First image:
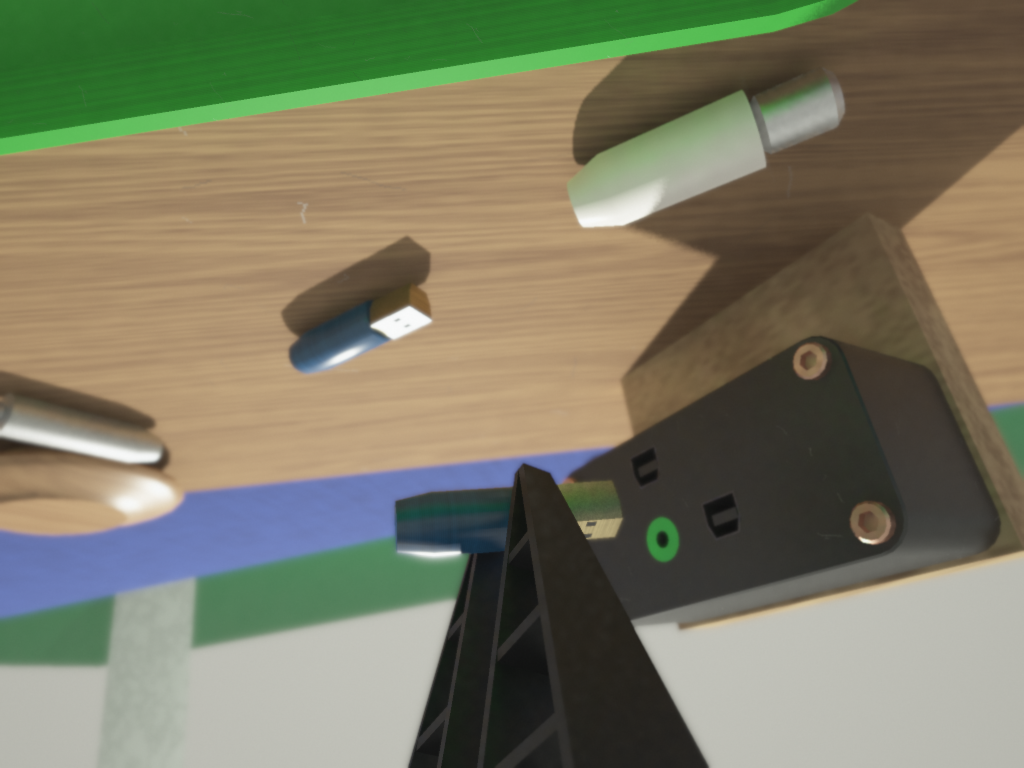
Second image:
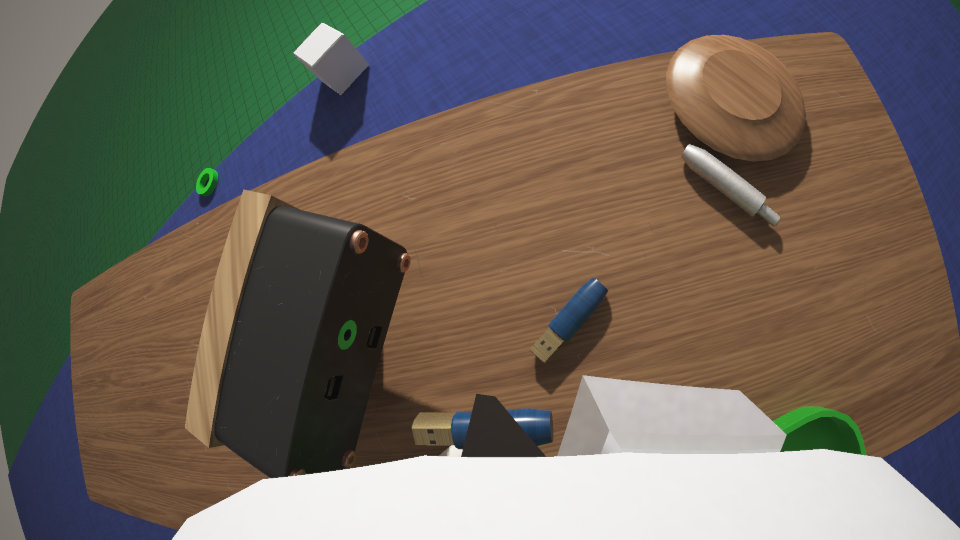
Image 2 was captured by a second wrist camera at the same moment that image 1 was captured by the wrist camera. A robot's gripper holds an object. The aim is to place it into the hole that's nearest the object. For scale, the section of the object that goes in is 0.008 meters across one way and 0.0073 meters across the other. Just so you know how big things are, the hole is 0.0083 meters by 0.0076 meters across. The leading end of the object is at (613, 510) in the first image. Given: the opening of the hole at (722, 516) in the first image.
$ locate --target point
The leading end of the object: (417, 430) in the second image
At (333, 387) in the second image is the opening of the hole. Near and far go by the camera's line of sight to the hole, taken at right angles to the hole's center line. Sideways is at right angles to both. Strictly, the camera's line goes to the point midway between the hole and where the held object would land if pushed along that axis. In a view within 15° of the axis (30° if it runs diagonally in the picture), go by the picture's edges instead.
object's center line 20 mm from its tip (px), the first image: (504, 518)
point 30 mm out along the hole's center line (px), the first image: (612, 513)
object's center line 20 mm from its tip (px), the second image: (484, 429)
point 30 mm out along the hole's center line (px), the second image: (415, 423)
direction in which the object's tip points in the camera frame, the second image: [-0.97, 0.12, 0.23]
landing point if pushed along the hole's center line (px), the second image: (332, 392)
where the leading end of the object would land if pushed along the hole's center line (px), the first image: (728, 514)

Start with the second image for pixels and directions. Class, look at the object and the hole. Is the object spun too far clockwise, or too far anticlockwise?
anticlockwise

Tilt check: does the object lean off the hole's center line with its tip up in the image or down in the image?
down

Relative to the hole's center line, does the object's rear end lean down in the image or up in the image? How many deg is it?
20° up

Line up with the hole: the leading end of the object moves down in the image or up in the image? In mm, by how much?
1.6 mm up

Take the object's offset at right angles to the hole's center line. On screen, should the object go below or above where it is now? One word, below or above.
above
